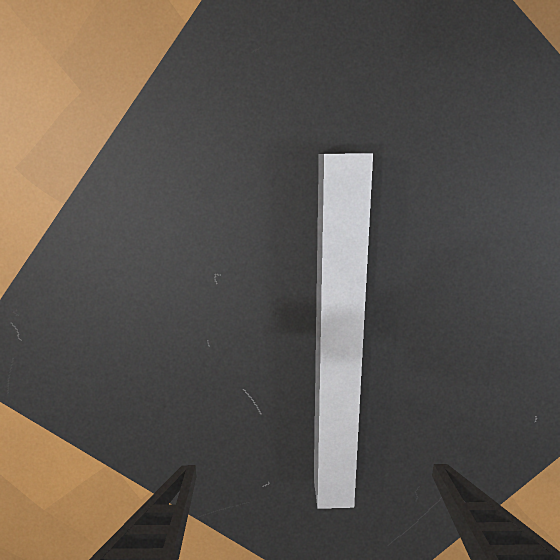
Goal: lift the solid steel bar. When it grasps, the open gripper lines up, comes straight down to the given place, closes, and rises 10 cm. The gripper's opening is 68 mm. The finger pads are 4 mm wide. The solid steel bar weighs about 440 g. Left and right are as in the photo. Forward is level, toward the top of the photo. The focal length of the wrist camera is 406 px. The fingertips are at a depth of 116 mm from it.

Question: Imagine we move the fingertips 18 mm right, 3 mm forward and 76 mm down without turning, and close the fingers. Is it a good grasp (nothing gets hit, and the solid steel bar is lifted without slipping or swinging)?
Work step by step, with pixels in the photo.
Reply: Open fingertips: [262, 341] and [409, 341]
Their height above the table: 6 mm
Way in: clear.
The fingers overlap it by 13 mm from their tips.
Width at the pads: 17 mm
Once gripped, the pads press on it head-on.
Weight: about 440 g
Center of mass: [338, 346], 1 mm horizontally from the middle of where it's gripped
The pads can hold that.
Answer: Yes
